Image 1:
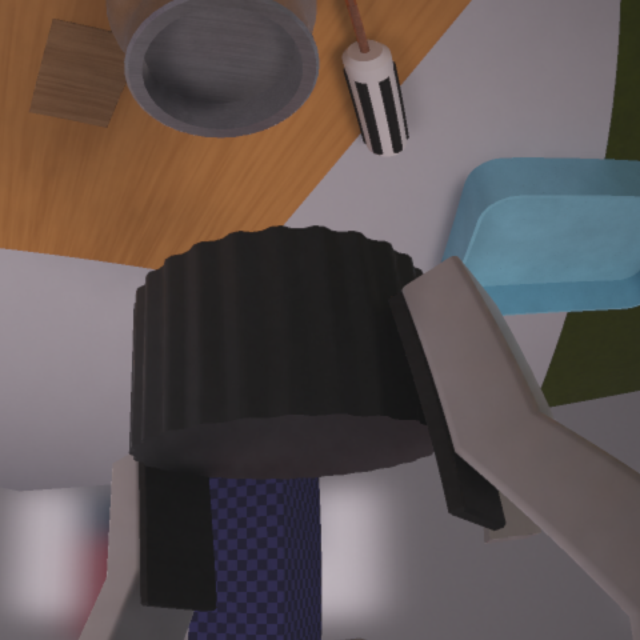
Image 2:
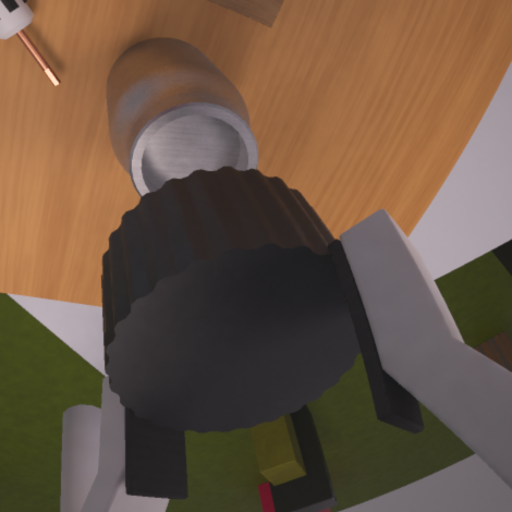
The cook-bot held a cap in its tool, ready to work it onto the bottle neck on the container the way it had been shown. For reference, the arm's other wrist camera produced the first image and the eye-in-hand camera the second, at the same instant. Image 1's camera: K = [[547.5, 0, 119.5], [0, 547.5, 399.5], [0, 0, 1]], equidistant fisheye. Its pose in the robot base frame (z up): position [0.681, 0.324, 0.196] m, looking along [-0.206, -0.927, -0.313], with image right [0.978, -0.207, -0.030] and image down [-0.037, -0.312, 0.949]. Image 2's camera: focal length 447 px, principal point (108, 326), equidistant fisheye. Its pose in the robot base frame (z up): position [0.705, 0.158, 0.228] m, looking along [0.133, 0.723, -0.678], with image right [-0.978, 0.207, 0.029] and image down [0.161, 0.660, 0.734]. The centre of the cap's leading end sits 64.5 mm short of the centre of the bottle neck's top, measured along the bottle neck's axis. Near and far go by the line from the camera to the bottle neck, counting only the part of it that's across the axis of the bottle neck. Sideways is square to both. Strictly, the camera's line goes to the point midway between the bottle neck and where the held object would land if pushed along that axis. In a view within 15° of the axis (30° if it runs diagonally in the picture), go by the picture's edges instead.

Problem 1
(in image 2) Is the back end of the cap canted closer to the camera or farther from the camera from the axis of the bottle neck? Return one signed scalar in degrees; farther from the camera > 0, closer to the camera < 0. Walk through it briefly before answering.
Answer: Leading end at (216, 271)
20 mm back along its center line: (236, 330)
If it were straight, that would be at (234, 332)
The difference has a component of 1.5 px closer to the camera
At about 3.01 px/mm, that's 1.5 / 3.01 = 0.5 mm
Its back end leans asin(0.5 / 20) = 1° that way, so its leading end points farther from the camera
Answer: -1

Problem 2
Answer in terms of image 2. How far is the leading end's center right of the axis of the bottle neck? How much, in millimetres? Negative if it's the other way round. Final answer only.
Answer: -4.9

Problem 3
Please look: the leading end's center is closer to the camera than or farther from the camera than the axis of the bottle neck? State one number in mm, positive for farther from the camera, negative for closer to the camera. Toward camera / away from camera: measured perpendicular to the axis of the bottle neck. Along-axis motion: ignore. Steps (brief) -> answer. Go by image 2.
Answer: Image 2: leading end at (216, 271), bottle neck at (195, 165)
Image 1: leading end at (281, 309), bottle neck at (223, 73)
Let g be the gap along the axis, d the offset away from image 2's camera, and s the offset to the right in image 2
s ≈ -4.9 mm
In image 2 it looks 25.4 mm out along the axis: 0.49 g + 0.87 d + 0.03 s = 25.4
In image 1 it looks 44.0 mm out along the axis: 0.61 g - 0.78 d + 0.14 s = 44.0
Solving: g = 64.4 mm, d = -6.9 mm
Answer: -6.9
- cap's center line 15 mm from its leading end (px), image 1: (286, 384)
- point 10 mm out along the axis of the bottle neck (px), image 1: (226, 98)
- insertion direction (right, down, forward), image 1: [0.03, -0.95, 0.31]
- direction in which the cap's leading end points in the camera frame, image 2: [-0.04, -0.71, 0.70]
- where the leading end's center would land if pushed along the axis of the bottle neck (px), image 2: (177, 155)
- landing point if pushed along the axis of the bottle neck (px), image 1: (249, 87)

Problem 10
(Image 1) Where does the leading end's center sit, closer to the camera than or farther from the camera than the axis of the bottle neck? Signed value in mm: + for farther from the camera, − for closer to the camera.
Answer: 5.8
